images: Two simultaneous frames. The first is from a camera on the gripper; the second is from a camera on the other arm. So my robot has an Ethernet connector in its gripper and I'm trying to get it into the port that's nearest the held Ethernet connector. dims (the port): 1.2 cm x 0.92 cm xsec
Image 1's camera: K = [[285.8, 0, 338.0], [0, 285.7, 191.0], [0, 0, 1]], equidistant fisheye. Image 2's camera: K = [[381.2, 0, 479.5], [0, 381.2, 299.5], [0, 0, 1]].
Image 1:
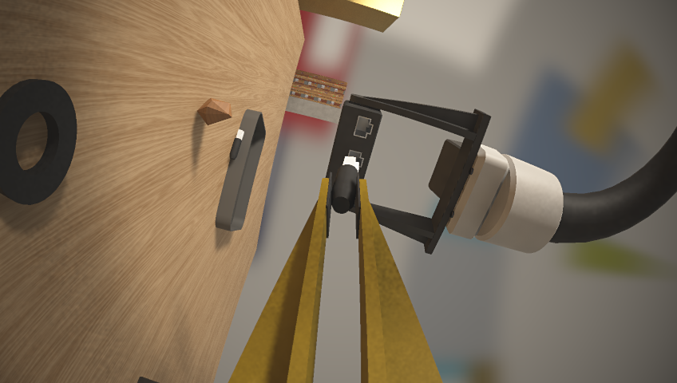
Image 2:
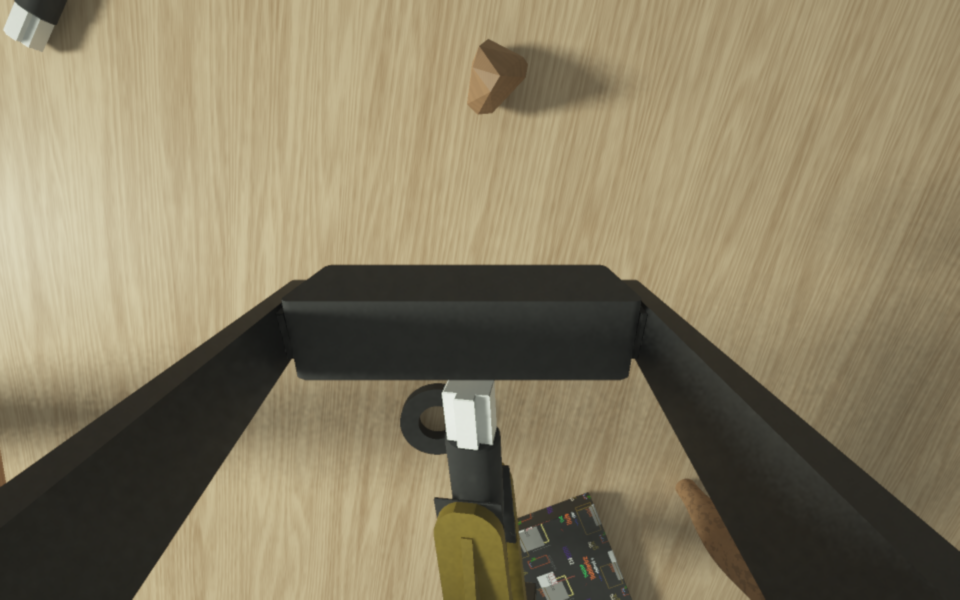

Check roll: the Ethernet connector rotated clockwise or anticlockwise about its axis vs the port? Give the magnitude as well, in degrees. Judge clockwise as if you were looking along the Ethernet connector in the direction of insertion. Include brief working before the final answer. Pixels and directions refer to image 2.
Across its tip, its midline runs from x=445, y=384 to x=491, y=387
Matched to the port, that would run from x=445, y=387 to x=492, y=384
So it's rolled about 12° anticlockwise
So: anticlockwise, 12°

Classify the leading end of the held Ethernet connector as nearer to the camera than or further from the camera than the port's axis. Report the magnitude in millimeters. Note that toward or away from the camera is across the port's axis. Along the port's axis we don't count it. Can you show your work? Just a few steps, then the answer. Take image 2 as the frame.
Image 2: tip at x=468, y=386, port at x=466, y=357
Image 1: tip at x=350, y=165, port at x=353, y=160
Let g be the gap along the axis, d the offset away from image 2's camera, and s the offset to the right in image 2
s ≈ 0.4 mm
In image 2 it looks 6.8 mm out along the axis: 0.87 g - 0.5 d = 6.8
In image 1 it looks -1.8 mm across the axis (right is positive): -0.97 d - 0.22 s = -1.8
Solving: g = 8.8 mm, d = 1.8 mm
So: further, 1.8 mm

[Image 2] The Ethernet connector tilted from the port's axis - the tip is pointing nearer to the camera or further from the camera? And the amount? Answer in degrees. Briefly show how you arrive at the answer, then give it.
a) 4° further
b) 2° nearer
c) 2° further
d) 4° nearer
Tip at x=468, y=386
30 mm back along its center line: x=476, y=475
If it were straight, that would be at x=469, y=479
The difference has a component of 3.7 px further from the camera
At about 2.9 px/mm, that's 3.7 / 2.9 = 1.3 mm
Its tail end leans asin(1.3 / 30) = 2° that way, so its tip points nearer to the camera
So: b

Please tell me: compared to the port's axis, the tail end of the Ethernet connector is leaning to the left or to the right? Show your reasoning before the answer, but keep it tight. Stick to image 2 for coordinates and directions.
Tip at x=468, y=386
30 mm back along its center line: x=476, y=475
If it were straight, that would be at x=469, y=479
The difference has a component of 6.5 px to the right
At about 3.64 px/mm, that's 6.5 / 3.64 = 1.8 mm
Its tail end leans asin(1.8 / 30) = 3° that way, so its tip points to the left
So: right
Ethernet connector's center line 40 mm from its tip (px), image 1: x=343, y=196
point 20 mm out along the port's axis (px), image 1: x=352, y=171
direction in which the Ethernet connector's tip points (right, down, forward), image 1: [0.13, -0.48, 0.87]
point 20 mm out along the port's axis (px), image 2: x=467, y=427
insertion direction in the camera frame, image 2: [0.00, -0.93, -0.36]
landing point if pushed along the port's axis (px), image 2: x=468, y=354
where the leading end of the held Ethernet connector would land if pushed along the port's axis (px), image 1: x=350, y=160
